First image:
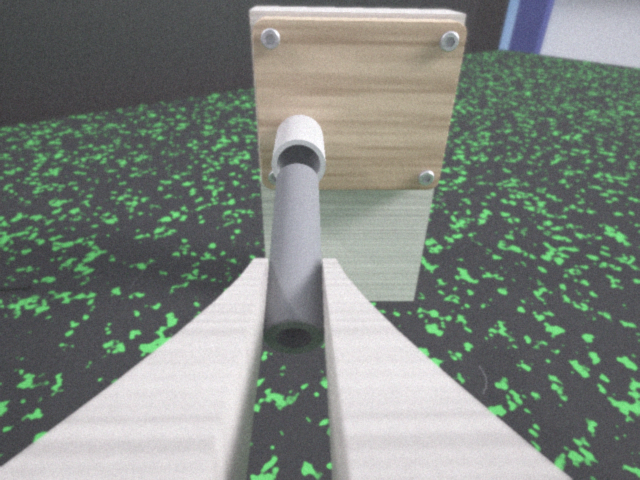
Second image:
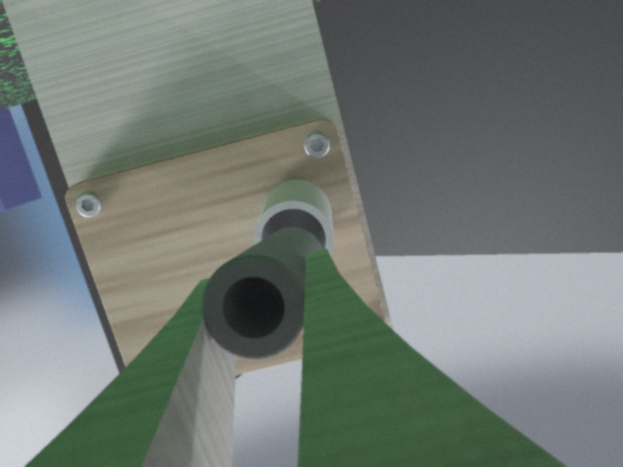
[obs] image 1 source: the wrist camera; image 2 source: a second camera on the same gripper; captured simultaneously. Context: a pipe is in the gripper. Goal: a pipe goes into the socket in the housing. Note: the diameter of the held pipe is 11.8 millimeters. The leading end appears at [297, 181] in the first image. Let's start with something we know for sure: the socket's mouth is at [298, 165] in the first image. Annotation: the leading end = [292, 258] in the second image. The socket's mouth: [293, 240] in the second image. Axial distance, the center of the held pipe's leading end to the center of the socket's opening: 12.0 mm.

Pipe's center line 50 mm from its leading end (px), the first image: [293, 335]
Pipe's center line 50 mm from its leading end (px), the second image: [254, 306]
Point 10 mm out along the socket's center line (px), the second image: [291, 254]
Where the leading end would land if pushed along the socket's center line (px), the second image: [294, 241]
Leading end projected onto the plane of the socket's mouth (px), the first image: [297, 164]
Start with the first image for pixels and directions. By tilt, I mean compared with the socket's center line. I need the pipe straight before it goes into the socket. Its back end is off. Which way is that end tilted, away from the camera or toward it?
Away from the camera.
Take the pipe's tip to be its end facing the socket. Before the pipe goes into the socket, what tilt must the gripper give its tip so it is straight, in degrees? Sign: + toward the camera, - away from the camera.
-10.9°
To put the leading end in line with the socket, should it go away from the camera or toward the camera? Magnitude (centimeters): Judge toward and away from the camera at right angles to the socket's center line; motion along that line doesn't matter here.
Away, 0.03 cm
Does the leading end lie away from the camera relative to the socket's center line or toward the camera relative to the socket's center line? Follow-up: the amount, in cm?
Toward, 0.03 cm
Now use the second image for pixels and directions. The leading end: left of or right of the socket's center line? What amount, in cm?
Right, 0.03 cm
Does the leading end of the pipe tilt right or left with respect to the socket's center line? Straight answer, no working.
Right
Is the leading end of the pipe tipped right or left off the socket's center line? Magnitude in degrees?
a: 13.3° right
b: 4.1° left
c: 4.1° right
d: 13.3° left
c
